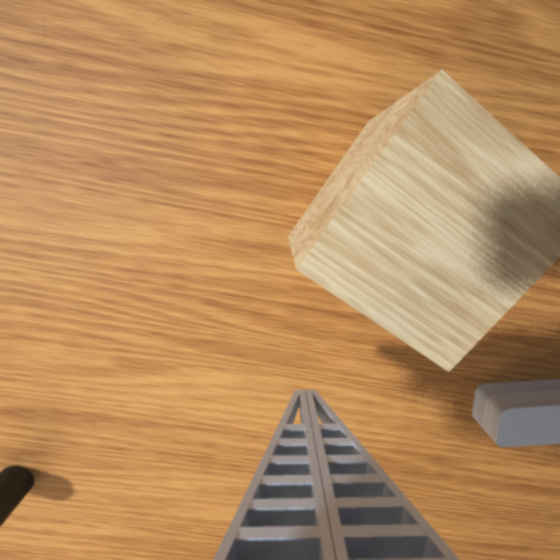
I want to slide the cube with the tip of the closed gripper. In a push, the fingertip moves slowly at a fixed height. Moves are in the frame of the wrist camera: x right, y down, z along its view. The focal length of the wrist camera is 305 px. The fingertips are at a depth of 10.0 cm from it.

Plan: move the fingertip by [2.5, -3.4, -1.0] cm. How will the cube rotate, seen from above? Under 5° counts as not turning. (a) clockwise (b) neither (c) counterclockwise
b
